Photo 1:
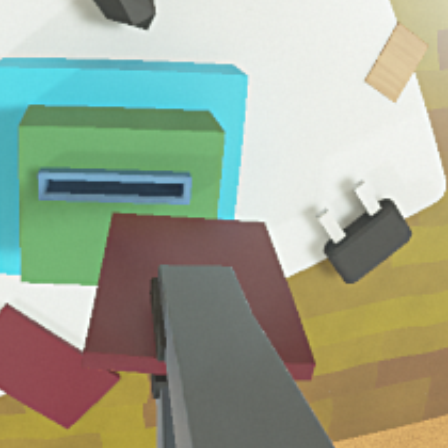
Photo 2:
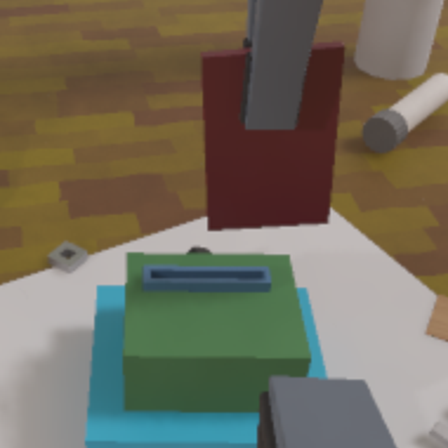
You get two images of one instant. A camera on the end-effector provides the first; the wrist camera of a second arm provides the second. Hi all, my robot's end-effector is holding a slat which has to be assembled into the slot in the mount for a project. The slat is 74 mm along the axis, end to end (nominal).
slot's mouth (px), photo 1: (114, 188)
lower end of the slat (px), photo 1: (188, 223)
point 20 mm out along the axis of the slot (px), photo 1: (115, 211)
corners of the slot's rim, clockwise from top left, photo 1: (45, 180), (184, 184), (182, 197), (45, 193)
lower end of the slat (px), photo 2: (267, 224)
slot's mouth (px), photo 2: (206, 273)
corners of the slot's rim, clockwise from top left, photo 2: (149, 269), (263, 270), (264, 278), (149, 276)
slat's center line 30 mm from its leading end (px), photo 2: (269, 160)
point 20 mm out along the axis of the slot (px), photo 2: (209, 236)
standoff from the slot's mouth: 26.6 mm
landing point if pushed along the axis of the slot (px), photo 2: (260, 275)
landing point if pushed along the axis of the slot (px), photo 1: (178, 192)

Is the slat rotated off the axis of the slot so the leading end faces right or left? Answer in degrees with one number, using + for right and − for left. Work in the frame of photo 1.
5

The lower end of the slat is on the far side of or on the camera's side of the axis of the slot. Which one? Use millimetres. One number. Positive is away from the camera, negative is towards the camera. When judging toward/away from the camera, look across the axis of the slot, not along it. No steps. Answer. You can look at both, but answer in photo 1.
5.8

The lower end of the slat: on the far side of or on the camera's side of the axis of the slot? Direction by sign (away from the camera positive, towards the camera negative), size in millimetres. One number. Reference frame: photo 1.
5.8

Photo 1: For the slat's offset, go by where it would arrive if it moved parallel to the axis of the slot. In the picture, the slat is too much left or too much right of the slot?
Too much right

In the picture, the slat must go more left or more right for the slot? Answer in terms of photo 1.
More left

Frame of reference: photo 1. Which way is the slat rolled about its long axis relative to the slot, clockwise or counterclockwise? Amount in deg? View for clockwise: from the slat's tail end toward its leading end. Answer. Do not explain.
0°
